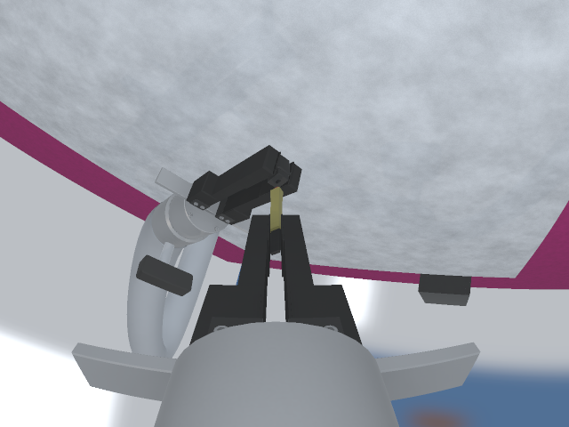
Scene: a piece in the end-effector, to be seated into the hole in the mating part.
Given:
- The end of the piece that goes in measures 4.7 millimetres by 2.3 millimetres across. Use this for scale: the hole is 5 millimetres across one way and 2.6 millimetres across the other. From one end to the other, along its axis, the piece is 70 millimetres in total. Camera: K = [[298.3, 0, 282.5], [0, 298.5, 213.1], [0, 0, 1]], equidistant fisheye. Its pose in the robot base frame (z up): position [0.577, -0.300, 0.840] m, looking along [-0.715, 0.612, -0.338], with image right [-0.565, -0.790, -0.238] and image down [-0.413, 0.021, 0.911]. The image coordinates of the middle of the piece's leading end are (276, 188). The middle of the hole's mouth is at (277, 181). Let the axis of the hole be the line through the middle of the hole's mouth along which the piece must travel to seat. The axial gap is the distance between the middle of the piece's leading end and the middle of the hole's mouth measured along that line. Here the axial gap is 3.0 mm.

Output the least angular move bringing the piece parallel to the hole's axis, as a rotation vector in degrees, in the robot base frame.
[-6, -8, -3]

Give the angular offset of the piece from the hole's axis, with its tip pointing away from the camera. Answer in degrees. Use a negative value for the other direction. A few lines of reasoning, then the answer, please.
Tip at (276, 188)
50 mm back along its center line: (275, 230)
If it were straight, that would be at (276, 240)
The difference has a component of 8.2 px closer to the camera
At about 0.9 px/mm, that's 8.2 / 0.9 = 9.1 mm
Its back end leans asin(9.1 / 50) = 10° that way, so its tip points farther from the camera
Final answer: 10

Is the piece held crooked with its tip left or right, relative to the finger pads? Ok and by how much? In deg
Right, 1 degree

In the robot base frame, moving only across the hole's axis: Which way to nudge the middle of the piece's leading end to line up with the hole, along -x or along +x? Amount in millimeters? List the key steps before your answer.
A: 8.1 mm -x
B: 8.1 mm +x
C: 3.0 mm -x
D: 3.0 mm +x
Move right ≈ 0.9 mm, along [-0.58, -0.78, -0.25]
Move farther from the camera ≈ -4.4 mm, along [-0.80, 0.49, 0.35]
x: 0.9 × -0.58 + -4.4 × -0.8 = 3.0 mm
Final answer: D

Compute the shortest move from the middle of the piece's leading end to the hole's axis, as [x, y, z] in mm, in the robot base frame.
[3.0, -2.9, -1.7]

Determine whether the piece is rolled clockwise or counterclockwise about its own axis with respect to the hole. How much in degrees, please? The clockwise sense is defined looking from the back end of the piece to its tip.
Unclear from this view: somewhere between 64 degrees clockwise and 11 degrees clockwise. I'd look again from closer, or from another side.

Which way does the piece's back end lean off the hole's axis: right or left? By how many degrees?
Left, 1 degree

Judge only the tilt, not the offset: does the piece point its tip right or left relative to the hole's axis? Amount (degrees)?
Right, 1 degree

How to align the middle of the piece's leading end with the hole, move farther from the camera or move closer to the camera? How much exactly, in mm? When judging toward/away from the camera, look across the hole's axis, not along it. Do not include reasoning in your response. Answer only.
Closer, 4.4 mm
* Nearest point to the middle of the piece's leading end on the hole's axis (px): (277, 184)
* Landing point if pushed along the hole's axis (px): (276, 185)
